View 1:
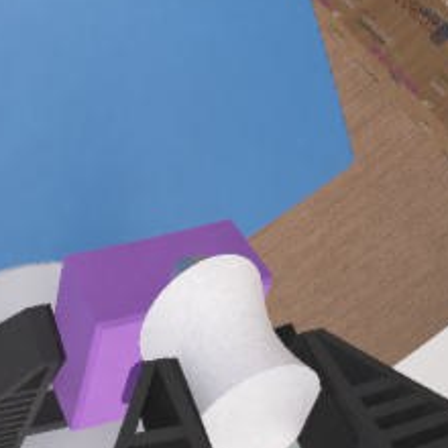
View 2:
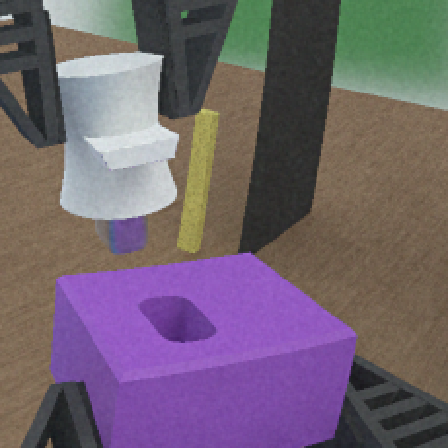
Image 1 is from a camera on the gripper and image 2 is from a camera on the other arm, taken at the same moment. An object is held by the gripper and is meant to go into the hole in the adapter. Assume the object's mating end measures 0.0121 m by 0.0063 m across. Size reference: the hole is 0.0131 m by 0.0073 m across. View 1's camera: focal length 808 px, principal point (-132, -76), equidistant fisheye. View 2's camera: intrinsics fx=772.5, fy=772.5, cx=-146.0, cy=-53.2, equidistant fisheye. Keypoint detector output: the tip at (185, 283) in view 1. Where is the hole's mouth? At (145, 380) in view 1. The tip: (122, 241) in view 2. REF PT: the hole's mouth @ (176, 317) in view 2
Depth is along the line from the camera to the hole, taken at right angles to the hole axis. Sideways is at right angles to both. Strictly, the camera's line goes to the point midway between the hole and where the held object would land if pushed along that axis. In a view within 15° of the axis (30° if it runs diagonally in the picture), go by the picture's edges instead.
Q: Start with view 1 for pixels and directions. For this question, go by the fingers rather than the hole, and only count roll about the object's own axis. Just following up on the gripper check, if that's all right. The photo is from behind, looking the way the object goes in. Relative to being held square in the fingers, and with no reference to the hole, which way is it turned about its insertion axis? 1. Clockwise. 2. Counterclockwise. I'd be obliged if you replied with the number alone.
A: 1
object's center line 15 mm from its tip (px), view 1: (218, 357)
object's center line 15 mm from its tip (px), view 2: (112, 147)

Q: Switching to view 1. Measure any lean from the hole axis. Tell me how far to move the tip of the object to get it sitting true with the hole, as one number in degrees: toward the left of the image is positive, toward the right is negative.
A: 6°

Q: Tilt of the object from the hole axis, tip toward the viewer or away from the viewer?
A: away

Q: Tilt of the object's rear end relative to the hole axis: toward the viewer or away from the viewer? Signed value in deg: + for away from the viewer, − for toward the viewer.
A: -7

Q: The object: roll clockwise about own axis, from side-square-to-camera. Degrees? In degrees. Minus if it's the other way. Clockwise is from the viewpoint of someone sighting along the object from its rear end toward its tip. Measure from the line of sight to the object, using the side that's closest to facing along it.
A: 32

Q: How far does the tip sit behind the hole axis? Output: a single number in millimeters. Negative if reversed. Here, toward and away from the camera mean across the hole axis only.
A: -21

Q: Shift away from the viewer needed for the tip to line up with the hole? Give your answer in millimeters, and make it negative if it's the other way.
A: 21

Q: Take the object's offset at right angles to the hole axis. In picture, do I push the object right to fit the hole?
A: No
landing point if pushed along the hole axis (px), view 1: (181, 277)
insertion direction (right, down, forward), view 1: [-0.14, -0.35, 0.92]
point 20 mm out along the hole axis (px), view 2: (190, 164)
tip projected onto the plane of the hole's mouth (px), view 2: (122, 248)

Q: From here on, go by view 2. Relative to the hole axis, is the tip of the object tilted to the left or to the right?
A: right

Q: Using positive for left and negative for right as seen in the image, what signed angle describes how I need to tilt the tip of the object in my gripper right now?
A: 9°

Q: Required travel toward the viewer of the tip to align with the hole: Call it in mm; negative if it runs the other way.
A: 23

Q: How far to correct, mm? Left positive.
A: -8 mm
